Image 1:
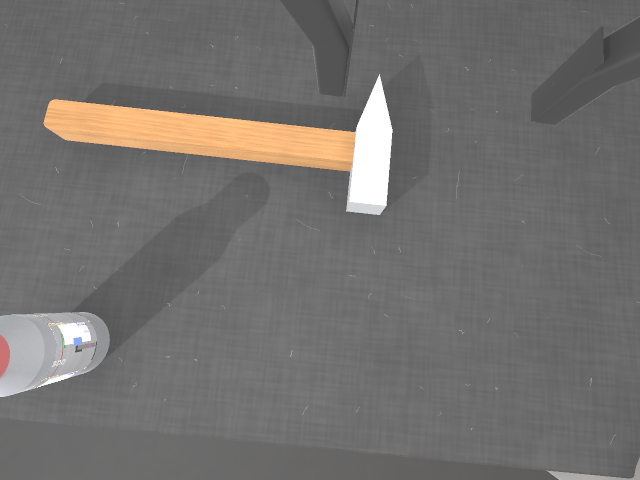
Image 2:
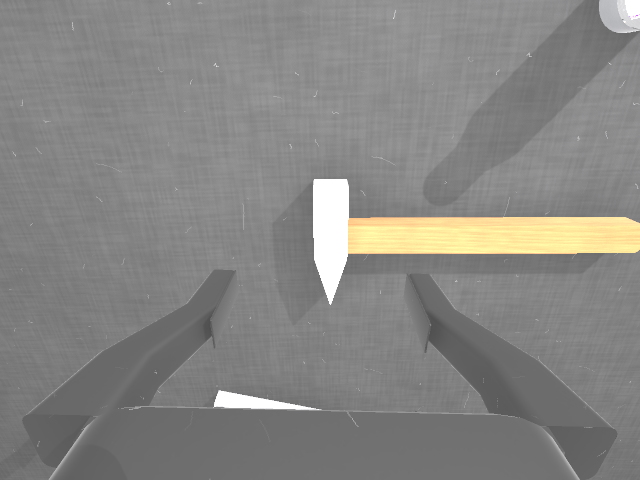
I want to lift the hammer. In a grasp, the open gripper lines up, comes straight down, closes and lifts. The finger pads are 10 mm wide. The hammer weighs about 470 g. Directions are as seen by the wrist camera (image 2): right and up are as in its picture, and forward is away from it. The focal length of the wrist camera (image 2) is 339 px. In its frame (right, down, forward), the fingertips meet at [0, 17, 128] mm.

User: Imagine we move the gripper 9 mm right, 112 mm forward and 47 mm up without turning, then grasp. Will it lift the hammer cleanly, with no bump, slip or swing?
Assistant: No

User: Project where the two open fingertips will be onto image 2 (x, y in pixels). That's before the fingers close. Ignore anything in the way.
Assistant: [288, 196] and [377, 198]

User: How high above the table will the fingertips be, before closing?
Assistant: 30 mm
